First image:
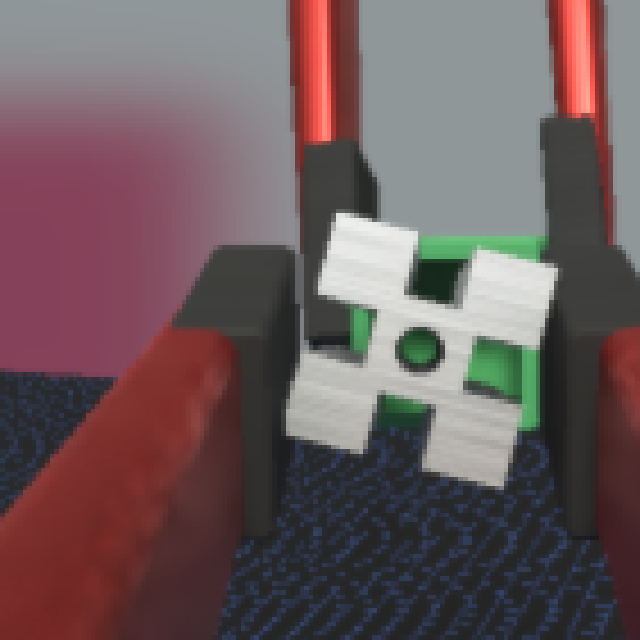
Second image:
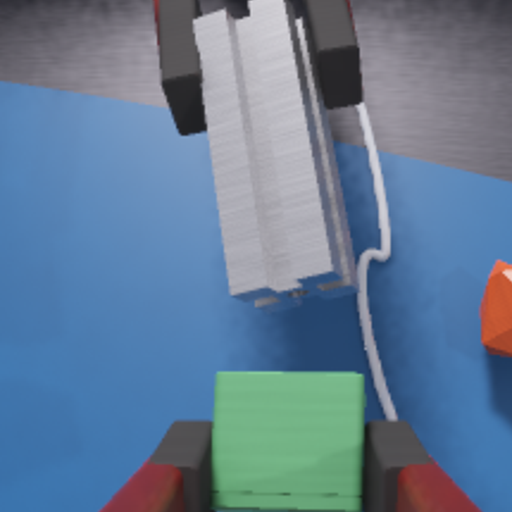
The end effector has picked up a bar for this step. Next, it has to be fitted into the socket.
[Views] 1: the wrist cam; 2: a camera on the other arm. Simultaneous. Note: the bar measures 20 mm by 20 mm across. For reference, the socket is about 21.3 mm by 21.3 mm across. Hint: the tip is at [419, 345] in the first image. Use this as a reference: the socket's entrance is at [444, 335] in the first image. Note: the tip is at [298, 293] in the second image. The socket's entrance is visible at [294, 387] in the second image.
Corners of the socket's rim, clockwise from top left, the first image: [367, 258], [520, 257], [522, 413], [369, 411]
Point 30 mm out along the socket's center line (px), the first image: [401, 357]
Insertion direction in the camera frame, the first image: [0.14, 0.05, 0.99]
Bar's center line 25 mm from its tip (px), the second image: [278, 174]
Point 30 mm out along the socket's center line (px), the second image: [300, 238]
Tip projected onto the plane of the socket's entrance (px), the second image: [294, 387]
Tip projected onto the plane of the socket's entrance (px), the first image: [444, 333]

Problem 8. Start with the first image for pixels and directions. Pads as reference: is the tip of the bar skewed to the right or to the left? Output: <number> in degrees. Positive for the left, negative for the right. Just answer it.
0

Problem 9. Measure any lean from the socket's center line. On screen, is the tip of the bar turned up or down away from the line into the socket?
down

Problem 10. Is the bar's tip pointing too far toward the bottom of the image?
Yes

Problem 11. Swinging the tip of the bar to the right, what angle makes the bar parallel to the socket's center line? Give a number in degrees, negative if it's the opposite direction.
+10

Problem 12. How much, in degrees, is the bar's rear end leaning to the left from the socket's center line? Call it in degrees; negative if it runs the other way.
-10

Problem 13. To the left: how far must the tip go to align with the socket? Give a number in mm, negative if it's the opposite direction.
0.0

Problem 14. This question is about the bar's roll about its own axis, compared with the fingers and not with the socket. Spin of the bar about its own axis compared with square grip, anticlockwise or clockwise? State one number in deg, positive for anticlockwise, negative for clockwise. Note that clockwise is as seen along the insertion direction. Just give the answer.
-14

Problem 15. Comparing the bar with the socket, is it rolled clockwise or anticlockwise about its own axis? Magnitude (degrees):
14° clockwise

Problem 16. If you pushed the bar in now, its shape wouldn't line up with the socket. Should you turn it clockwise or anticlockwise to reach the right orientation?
Turn it anticlockwise.
